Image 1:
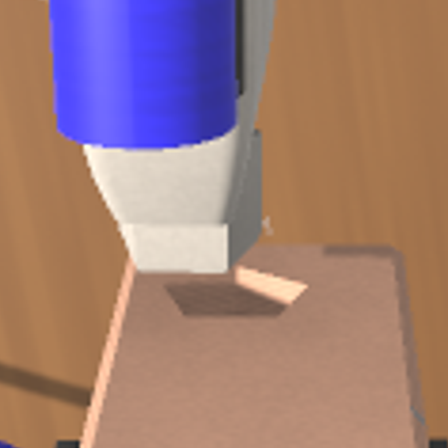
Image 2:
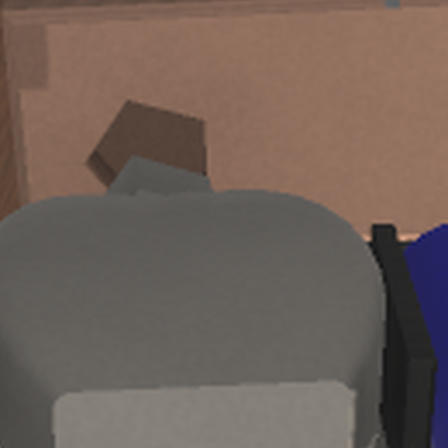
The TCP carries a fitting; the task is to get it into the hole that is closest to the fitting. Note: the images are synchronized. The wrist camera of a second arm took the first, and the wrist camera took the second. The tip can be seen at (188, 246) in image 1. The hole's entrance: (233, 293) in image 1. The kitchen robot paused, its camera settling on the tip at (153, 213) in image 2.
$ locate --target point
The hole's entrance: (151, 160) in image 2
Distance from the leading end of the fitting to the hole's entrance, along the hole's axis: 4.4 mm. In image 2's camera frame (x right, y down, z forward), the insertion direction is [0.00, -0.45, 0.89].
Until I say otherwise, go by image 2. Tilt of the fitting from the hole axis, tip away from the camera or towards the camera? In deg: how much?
1 deg away

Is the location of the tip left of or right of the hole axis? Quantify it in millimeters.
0 mm

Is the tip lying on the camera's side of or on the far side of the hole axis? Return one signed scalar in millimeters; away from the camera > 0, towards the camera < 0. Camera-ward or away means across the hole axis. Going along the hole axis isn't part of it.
4

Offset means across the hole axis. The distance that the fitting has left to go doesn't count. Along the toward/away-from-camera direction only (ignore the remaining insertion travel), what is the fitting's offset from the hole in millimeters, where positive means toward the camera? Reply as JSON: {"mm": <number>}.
{"mm": -4}

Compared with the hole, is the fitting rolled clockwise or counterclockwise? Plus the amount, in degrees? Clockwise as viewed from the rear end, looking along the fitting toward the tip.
3 deg clockwise

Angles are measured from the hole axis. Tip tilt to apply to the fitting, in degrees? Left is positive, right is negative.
-5°

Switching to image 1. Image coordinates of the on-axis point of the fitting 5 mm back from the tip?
(186, 193)

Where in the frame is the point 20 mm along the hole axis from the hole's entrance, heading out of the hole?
(231, 70)

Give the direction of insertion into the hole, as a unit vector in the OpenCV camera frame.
[0.00, 0.87, 0.49]

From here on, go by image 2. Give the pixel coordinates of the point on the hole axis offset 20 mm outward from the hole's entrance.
(148, 236)

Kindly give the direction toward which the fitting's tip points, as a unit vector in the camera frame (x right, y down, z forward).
[-0.10, -0.44, 0.89]

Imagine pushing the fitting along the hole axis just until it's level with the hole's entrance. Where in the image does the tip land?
(154, 197)

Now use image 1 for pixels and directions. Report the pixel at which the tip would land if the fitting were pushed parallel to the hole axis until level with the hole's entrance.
(189, 293)
